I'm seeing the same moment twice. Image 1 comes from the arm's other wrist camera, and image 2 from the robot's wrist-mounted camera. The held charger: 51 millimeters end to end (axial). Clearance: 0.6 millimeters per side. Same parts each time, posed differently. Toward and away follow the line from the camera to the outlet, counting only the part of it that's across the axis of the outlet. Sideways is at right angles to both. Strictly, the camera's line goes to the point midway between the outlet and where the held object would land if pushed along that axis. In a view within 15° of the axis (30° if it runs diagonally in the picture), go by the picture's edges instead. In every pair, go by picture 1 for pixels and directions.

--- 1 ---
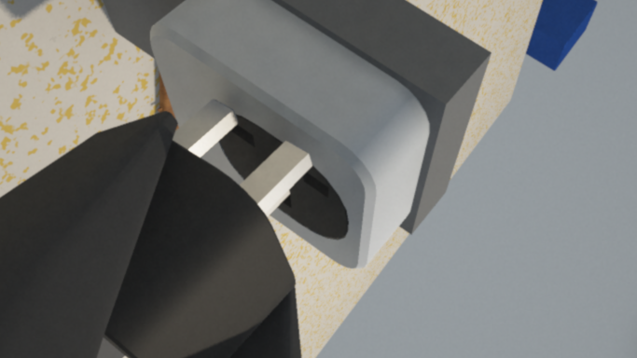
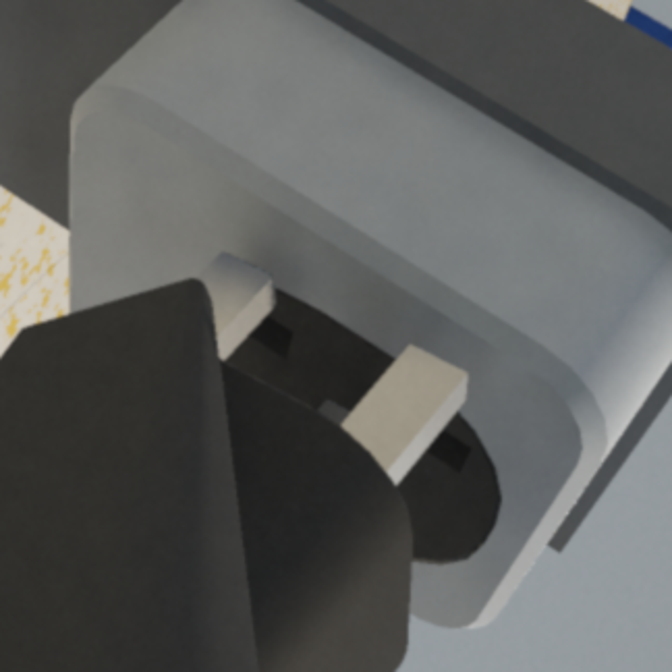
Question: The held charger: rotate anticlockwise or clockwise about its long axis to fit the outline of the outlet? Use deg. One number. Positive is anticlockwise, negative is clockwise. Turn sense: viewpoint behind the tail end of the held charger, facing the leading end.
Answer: -13
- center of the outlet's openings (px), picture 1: [280, 179]
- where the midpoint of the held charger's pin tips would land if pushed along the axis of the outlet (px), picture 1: [278, 153]
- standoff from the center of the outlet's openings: 1.8 mm

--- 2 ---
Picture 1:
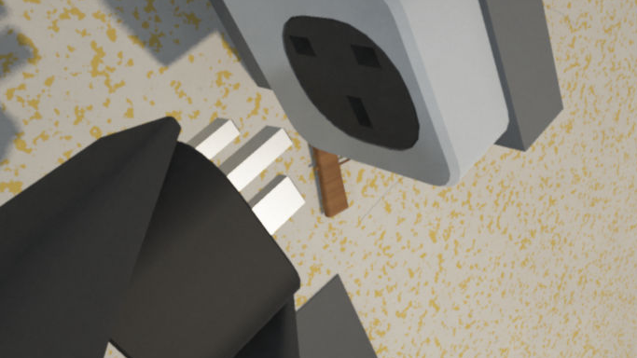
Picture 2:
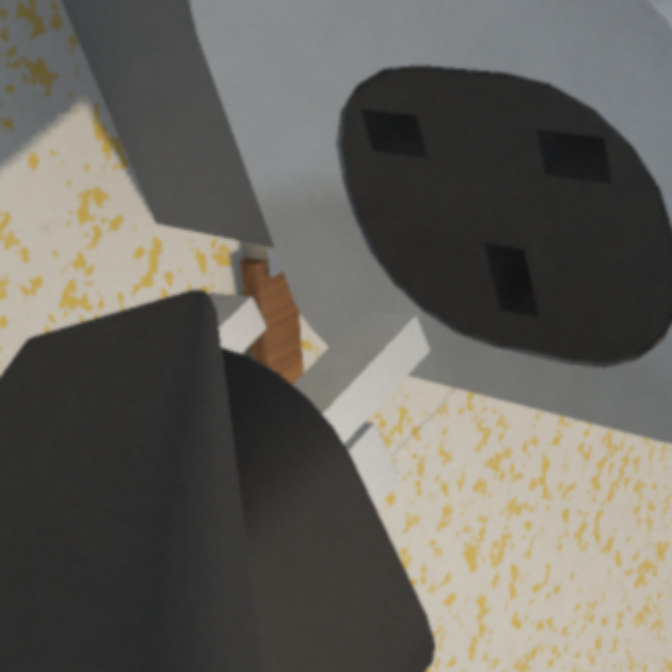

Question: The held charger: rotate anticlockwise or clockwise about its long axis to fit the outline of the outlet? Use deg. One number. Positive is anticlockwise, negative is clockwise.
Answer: -7
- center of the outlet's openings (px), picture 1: [348, 86]
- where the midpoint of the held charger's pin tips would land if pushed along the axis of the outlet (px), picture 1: [346, 99]
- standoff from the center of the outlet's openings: 23.9 mm

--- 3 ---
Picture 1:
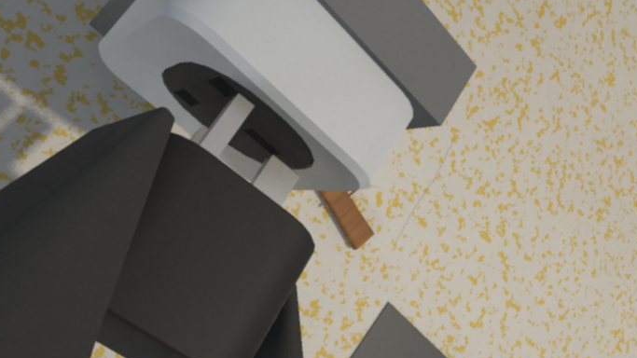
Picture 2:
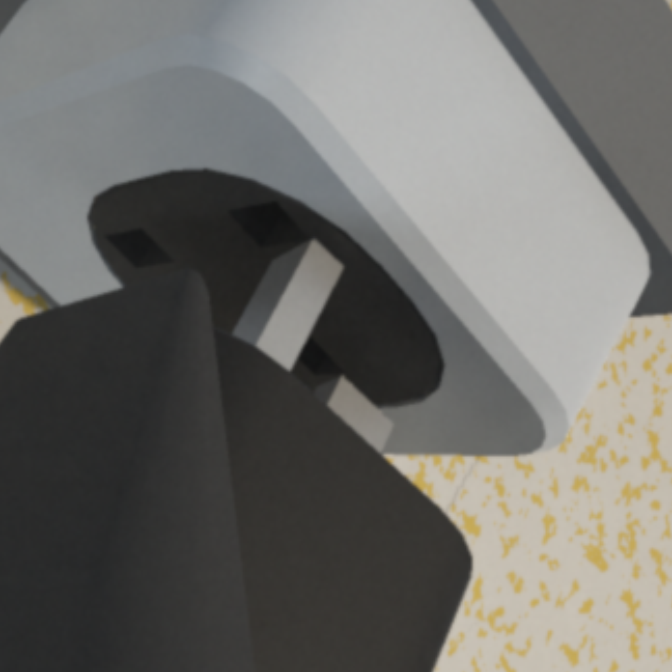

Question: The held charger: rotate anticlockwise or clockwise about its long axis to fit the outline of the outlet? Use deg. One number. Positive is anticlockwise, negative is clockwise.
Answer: -9
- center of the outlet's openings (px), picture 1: [237, 121]
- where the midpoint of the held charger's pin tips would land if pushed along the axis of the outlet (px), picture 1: [264, 136]
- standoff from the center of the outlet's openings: 2.7 mm

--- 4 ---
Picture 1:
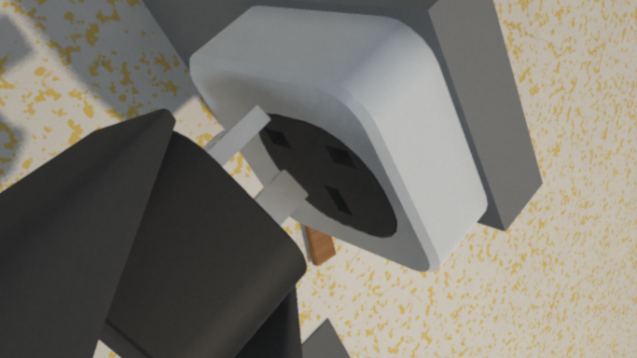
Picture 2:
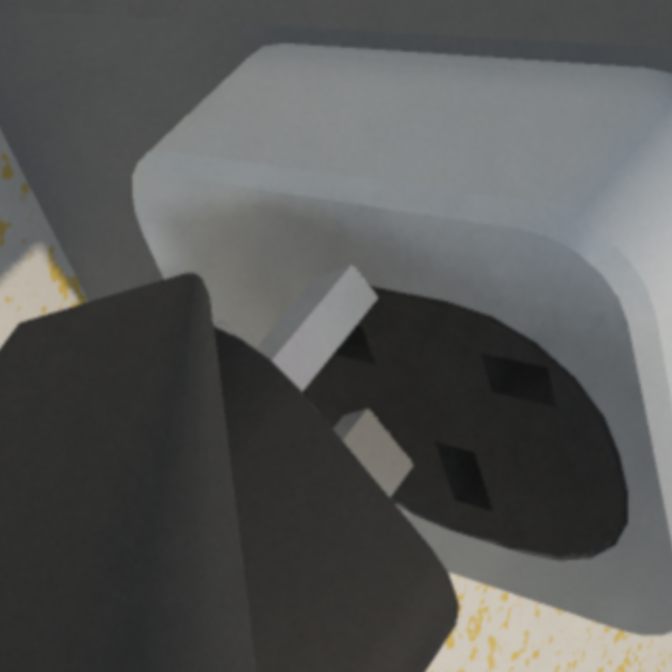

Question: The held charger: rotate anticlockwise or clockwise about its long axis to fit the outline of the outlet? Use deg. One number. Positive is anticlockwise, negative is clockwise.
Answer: -26
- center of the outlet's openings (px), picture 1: [325, 177]
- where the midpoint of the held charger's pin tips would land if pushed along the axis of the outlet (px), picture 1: [287, 143]
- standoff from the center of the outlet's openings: 5.4 mm
